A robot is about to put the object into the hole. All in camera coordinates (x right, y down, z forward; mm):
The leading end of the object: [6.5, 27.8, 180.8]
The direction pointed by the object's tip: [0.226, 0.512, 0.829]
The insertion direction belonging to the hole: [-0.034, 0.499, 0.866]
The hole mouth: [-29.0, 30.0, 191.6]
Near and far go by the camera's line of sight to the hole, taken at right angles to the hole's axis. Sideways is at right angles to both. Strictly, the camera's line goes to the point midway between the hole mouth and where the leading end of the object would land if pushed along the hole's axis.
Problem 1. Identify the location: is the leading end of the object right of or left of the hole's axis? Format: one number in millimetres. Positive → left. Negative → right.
-35
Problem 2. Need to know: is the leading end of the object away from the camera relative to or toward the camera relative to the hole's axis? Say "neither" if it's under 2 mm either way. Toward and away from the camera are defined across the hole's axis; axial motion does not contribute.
Toward
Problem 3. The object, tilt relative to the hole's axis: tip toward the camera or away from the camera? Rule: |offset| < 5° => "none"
none
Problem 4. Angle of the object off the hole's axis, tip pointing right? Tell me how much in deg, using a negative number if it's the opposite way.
15
